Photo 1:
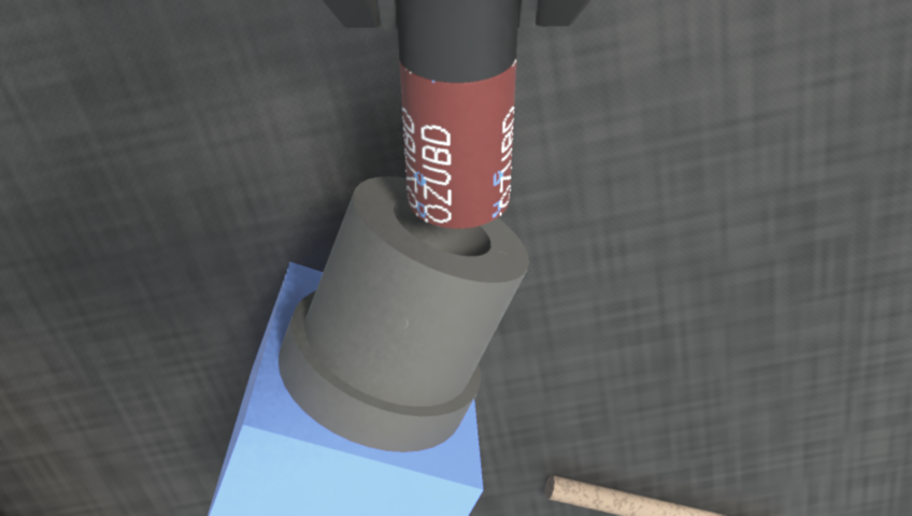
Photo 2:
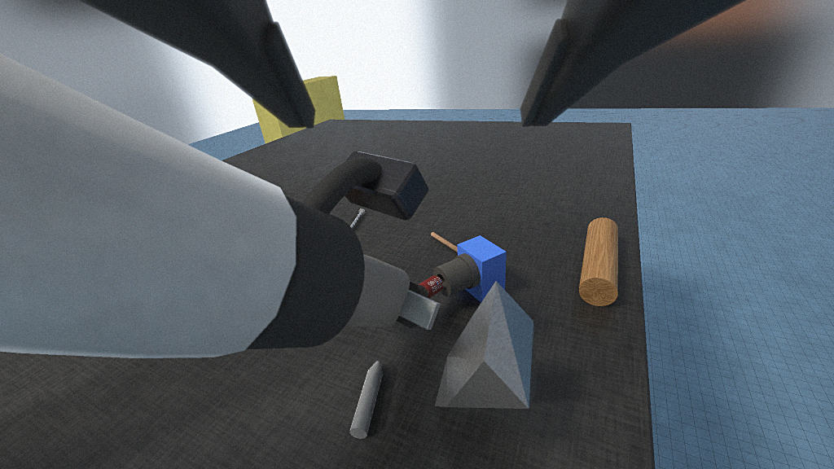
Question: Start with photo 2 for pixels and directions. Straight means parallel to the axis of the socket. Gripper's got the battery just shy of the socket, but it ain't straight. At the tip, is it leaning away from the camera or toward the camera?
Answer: Away
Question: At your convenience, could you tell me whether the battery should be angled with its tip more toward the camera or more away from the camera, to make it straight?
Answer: Toward
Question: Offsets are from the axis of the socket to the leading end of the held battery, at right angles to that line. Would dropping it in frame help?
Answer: Yes
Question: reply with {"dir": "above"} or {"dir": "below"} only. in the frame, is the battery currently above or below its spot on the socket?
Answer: {"dir": "above"}
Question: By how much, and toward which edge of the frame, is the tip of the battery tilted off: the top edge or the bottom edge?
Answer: 5.8° toward the top edge
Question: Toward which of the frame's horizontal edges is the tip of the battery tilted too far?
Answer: Toward the top edge
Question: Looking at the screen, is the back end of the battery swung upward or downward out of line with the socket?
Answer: downward
